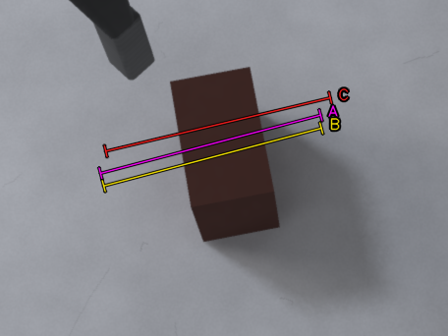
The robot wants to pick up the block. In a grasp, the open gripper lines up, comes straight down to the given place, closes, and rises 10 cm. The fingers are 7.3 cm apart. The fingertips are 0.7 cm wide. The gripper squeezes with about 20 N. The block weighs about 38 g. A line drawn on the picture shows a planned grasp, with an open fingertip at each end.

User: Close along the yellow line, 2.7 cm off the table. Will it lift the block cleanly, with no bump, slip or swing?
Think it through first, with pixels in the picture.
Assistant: Open fingertips: [103, 185] and [321, 128]
Way in: clear.
The fingers overlap it by 0.9 cm from their tips.
Width at the pads: 2.7 cm
Once gripped, the pads press on it head-on.
Weight: about 38 g
Center of mass: [226, 156], 0.3 cm horizontally from the middle of where it's gripped
The pads can hold that.
Answer: Yes
